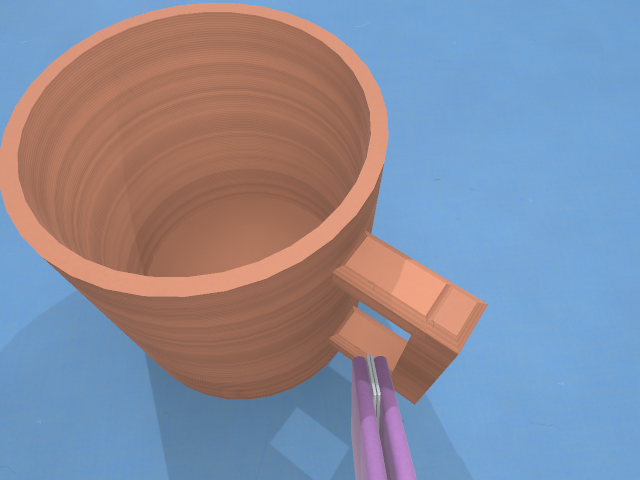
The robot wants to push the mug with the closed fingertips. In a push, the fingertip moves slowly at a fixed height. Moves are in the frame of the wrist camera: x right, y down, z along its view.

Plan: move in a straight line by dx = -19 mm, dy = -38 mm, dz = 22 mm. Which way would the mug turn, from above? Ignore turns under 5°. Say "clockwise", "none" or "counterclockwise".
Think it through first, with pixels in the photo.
The push goes from (368, 396) to (293, 236).
In the photo, it goes mostly up.
The center of mass is at (250, 247). Projected to the push's height, it's at (249, 243).
The push's line passes right of the center of mass.
Pushing up, right of the center of mass, turns it counterclockwise.
Answer: counterclockwise

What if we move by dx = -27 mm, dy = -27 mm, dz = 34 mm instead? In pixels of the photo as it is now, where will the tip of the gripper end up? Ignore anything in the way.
(269, 270)

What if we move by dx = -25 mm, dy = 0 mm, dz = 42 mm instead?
(278, 354)

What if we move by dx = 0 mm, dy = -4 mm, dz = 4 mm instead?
(366, 373)

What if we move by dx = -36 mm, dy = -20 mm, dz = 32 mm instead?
(238, 294)

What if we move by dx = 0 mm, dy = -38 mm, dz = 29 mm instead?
(358, 234)

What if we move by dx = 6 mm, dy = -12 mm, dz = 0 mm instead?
(395, 345)
